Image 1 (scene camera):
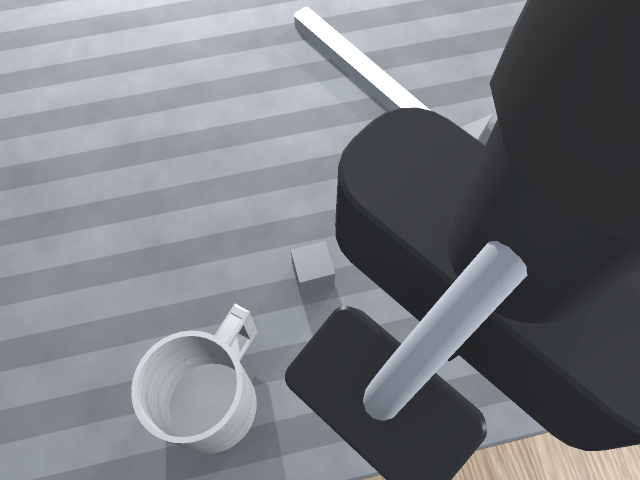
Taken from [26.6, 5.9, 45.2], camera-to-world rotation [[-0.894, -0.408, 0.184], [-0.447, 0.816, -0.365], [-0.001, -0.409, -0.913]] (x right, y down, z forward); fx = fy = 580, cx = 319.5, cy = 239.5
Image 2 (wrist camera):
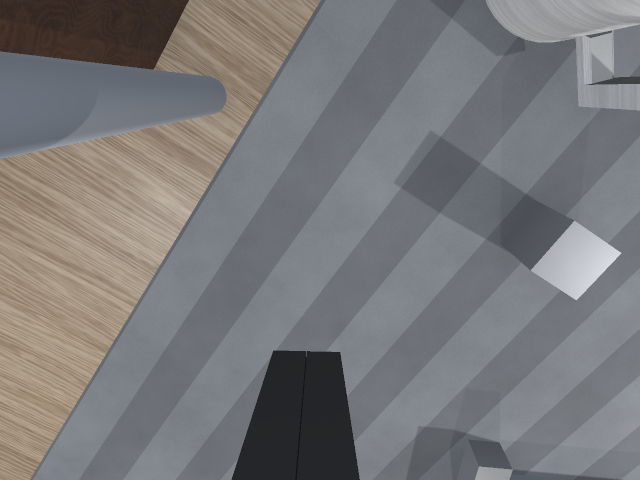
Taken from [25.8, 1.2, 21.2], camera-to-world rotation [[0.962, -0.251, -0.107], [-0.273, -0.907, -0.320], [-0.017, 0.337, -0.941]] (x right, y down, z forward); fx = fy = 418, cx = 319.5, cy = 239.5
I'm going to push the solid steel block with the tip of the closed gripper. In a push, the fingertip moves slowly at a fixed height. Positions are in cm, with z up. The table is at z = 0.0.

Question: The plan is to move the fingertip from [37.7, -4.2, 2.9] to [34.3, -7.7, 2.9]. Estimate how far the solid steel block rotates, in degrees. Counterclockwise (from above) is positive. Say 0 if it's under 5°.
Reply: 36
